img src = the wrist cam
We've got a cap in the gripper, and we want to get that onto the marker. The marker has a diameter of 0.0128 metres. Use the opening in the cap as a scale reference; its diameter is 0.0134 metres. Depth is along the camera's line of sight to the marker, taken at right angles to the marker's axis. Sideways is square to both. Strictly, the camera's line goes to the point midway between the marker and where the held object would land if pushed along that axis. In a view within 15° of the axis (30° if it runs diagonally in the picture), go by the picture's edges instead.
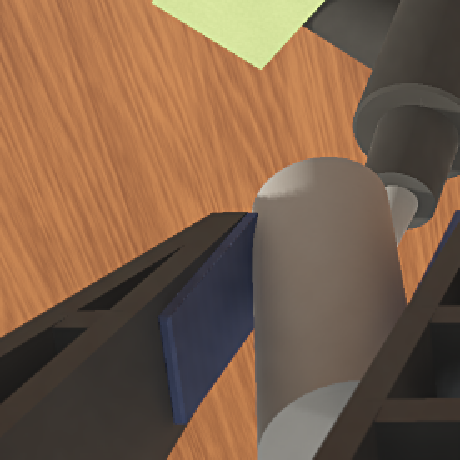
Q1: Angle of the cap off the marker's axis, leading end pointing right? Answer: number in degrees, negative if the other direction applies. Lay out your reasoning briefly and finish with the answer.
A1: Leading end at [321, 209]
30 mm back along its center line: [339, 386]
If it were straight, that would be at [237, 418]
The difference has a component of 85.4 px right
At about 9.96 px/mm, that's 85.4 / 9.96 = 8.6 mm
Its tail end leans asin(8.6 / 30) = 17° that way, so its leading end points left
Answer: -17
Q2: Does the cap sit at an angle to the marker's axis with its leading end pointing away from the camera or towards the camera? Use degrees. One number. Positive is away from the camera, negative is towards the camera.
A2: 13
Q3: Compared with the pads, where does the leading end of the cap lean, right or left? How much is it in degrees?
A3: left, 20°
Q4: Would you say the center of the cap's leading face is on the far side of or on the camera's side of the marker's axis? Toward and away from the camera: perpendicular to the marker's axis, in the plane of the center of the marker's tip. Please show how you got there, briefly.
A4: Leading end at [321, 209], marker at [379, 250]
Gap along the axis ≈ 10.8 mm
Pushed straight on, it lands at [345, 150]
Its miss has a component of 86.2 px towards the camera
Scale that way ≈ 5.23 px/mm
Offset = 86.2 / 5.23 = 16.5 mm
Answer: camera's side
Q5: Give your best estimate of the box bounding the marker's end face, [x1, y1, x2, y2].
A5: [366, 240, 393, 259]
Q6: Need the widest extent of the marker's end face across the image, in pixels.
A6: 28 px
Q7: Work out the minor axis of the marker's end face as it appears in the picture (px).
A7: 19 px
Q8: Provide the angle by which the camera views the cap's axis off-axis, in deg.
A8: 37°
